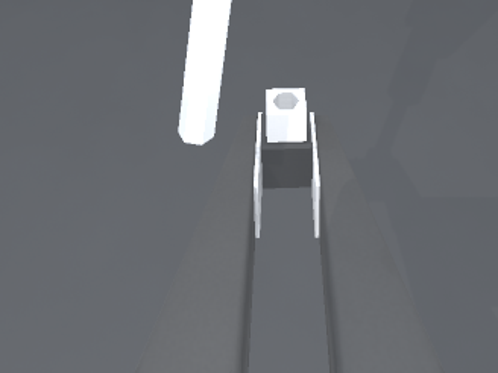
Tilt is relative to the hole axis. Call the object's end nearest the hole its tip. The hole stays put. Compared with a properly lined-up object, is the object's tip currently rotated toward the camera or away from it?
The tip is rotated 13° toward the camera.
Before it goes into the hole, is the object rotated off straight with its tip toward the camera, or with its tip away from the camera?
It's rotated with its tip toward the camera.
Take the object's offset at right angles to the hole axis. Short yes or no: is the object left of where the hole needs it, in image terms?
Yes
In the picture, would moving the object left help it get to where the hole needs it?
No
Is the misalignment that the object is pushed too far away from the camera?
No
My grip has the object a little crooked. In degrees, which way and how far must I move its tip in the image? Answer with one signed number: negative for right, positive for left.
-10°
